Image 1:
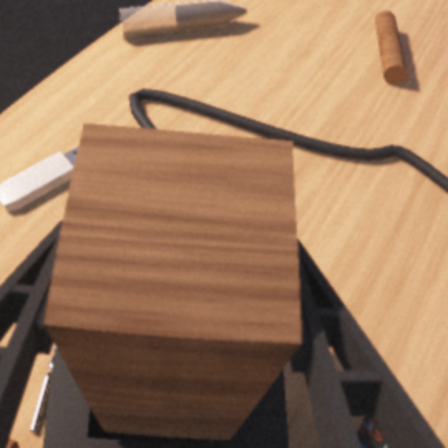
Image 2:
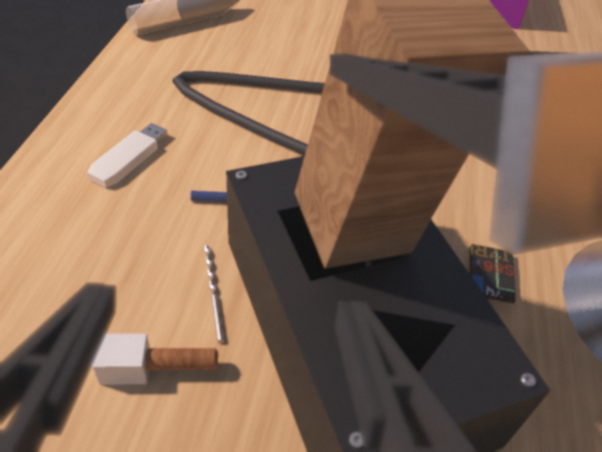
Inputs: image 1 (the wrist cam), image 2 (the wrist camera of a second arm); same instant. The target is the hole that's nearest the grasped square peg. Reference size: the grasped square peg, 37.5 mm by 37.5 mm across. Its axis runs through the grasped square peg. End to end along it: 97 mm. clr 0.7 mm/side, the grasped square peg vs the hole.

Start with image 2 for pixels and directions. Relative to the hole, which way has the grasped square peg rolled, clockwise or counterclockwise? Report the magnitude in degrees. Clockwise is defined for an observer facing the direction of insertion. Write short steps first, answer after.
Across its tip, its midline runs from (309, 228) to (393, 215)
Matched to the hole, that would run from (309, 229) to (392, 214)
So it's rolled about 2° clockwise
Answer: clockwise, 2°
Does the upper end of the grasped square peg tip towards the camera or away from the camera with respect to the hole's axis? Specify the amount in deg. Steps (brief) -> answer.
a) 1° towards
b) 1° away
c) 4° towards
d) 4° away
Tip at (352, 222)
50 mm back along its center line: (389, 132)
If it were straight, that would be at (372, 122)
The difference has a component of 5.8 px towards the camera
At about 1.8 px/mm, that's 5.8 / 1.8 = 3.2 mm
Its upper end leans asin(3.2 / 50) = 4° that way, so its tip points away from the camera
Answer: c
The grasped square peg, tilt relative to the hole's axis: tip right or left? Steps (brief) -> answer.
Tip at (352, 222)
50 mm back along its center line: (389, 132)
If it were straight, that would be at (372, 122)
The difference has a component of 19.0 px right
At about 2.96 px/mm, that's 19.0 / 2.96 = 6.4 mm
Its upper end leans asin(6.4 / 50) = 7° that way, so its tip points left
Answer: left
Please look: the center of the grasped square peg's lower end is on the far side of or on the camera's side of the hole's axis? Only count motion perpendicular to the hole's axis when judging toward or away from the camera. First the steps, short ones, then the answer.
Image 2: tip at (352, 222), hole at (337, 233)
Image 1: tip at (170, 377), hole at (152, 383)
Let g be the gap along the axis, d the offset away from image 2's camera, and s the offset to the right in image 2
s ≈ 5.1 mm
In image 2 it looks 5.7 mm out along the axis: 0.67 g + 0.74 d - 0.01 s = 5.7
In image 1 it looks 5.8 mm across the axis (right is positive): 0.72 d + 0.69 s = 5.8
Solving: g = 5.1 mm, d = 3.2 mm
Answer: far side
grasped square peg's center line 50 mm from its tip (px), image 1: (173, 324)
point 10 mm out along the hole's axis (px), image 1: (149, 371)
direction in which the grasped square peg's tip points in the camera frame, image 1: [-0.14, 0.58, 0.80]
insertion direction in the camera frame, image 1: [-0.06, 0.68, 0.73]
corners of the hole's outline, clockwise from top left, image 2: (276, 210), (360, 192), (401, 258), (310, 281)
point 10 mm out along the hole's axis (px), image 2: (340, 216)
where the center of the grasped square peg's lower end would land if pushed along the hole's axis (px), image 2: (350, 230)
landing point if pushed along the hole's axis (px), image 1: (171, 383)
